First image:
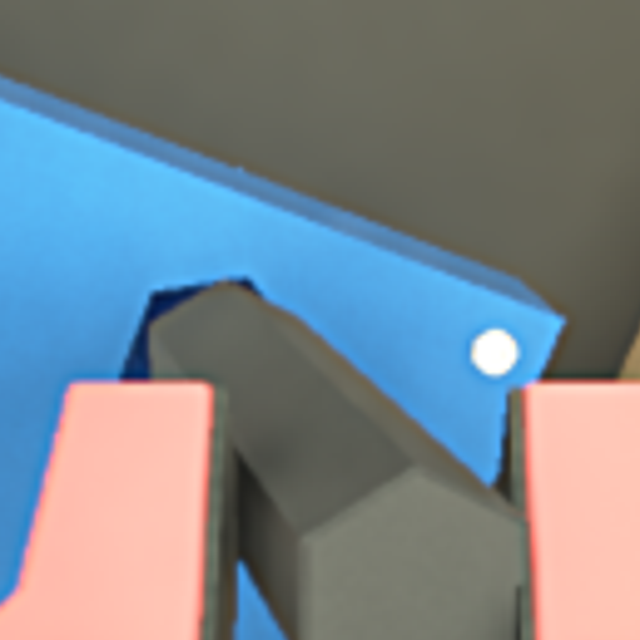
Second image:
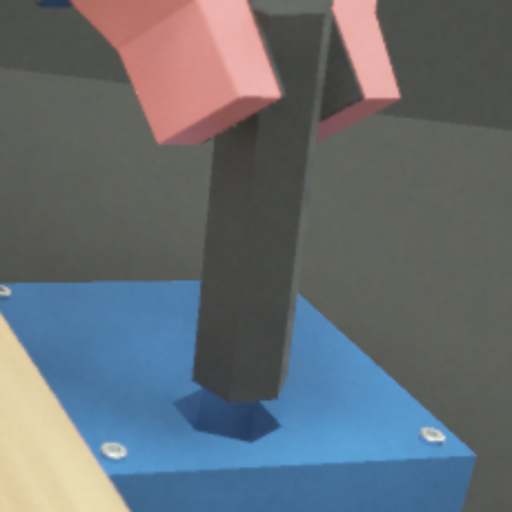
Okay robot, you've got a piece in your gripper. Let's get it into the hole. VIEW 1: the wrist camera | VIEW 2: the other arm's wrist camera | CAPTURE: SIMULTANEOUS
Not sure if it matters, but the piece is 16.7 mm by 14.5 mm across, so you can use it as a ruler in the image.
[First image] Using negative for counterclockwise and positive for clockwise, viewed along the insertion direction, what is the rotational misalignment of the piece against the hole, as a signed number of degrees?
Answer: -22°
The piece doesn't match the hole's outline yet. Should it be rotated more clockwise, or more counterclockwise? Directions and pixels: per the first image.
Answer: It should be rotated more clockwise.
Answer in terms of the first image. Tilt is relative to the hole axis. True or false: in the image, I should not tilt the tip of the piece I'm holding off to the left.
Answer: True
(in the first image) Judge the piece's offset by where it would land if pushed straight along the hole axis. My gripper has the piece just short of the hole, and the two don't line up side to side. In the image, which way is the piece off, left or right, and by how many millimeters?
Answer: Right, 1 mm
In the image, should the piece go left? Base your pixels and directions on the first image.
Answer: Yes
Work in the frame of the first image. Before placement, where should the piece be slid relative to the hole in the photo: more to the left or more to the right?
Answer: It should be slid more to the left.
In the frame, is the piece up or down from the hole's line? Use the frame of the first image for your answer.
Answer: It's up from the line in the frame.
